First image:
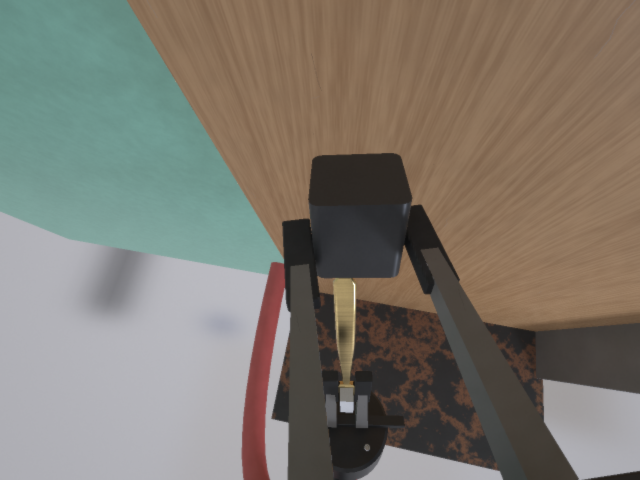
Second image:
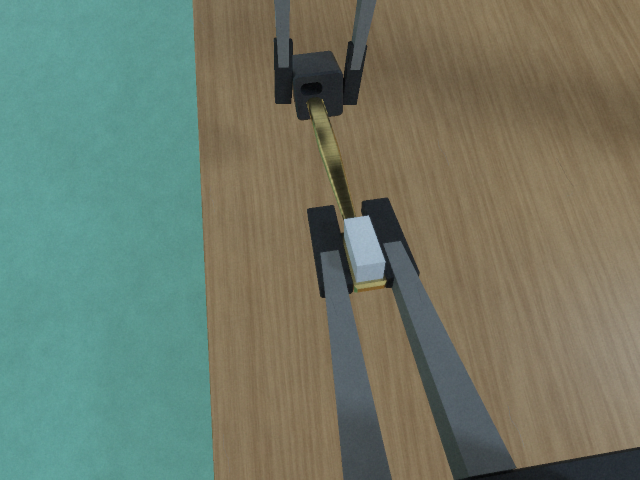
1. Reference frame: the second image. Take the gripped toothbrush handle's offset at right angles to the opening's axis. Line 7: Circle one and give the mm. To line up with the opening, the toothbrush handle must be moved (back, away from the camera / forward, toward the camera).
Forward, toward the camera, 1.6 mm
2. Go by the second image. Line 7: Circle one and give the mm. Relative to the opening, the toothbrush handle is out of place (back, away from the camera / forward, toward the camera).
Back, away from the camera, 1.6 mm
